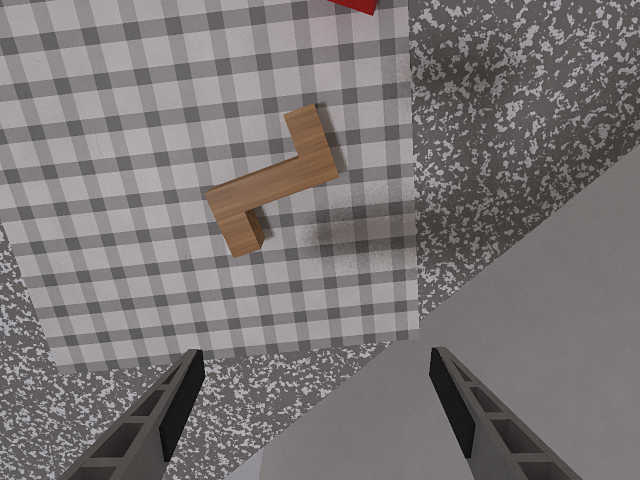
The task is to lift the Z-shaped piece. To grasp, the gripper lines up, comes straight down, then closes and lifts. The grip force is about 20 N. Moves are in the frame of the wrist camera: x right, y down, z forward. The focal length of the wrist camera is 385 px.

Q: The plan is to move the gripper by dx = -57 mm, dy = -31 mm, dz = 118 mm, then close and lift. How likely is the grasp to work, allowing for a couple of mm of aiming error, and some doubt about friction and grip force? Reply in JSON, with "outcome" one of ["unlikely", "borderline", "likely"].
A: {"outcome": "unlikely"}

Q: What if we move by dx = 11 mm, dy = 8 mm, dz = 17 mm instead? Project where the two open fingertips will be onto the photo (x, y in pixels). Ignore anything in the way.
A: [242, 368] and [443, 366]

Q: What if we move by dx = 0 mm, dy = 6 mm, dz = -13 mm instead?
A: [192, 392] and [440, 390]

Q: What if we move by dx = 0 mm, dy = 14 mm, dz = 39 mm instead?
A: [229, 366] and [406, 364]

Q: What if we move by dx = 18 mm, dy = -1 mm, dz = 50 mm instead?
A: [269, 329] and [436, 328]

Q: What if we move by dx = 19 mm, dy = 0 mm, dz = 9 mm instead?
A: [259, 355] and [470, 353]

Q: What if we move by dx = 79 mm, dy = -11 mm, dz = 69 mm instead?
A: [387, 302] and [538, 301]

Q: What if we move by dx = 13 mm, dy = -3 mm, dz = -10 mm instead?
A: [234, 365] and [477, 362]

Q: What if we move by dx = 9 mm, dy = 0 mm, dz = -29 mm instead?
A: [205, 395] and [490, 392]
